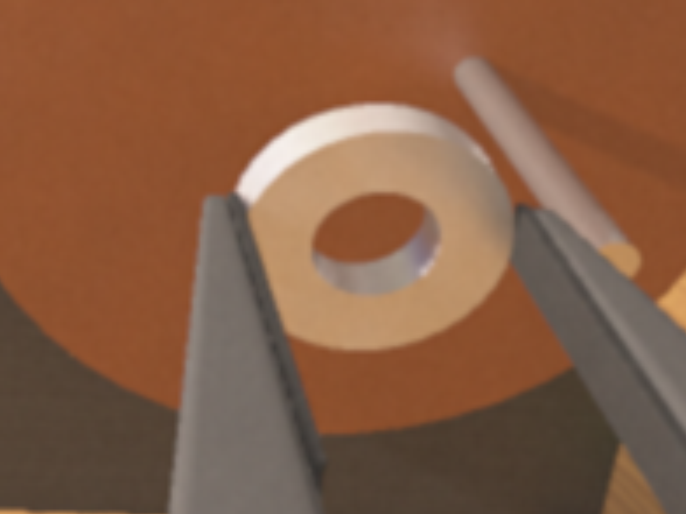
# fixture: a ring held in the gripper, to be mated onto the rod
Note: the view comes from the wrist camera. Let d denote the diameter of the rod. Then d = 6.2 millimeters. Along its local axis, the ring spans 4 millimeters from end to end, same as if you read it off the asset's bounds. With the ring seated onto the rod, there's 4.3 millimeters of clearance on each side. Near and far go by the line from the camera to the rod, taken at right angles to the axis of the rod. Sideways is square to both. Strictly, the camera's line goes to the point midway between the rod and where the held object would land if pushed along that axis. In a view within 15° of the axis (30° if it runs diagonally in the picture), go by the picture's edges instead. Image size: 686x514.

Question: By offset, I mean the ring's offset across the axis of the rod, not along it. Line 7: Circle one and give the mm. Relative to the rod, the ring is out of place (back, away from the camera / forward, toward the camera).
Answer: Forward, toward the camera, 26.7 mm
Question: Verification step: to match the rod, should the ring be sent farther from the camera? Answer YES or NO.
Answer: YES
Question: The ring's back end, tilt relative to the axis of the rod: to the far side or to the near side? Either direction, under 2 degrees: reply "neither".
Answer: far side
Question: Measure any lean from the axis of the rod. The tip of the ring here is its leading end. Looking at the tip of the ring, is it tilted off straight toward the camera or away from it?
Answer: Toward
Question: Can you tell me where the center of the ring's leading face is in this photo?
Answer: [362, 214]
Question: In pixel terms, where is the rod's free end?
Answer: [614, 263]
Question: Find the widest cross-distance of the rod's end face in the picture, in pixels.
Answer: 52 px
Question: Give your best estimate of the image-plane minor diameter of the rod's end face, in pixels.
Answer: 40 px
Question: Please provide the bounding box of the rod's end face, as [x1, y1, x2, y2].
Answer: [589, 242, 639, 284]
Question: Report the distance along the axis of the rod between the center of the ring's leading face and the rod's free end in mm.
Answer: 3.8 mm
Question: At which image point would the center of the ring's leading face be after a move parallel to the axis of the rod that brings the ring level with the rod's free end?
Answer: [351, 191]
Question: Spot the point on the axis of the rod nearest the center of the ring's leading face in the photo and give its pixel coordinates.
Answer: [632, 288]
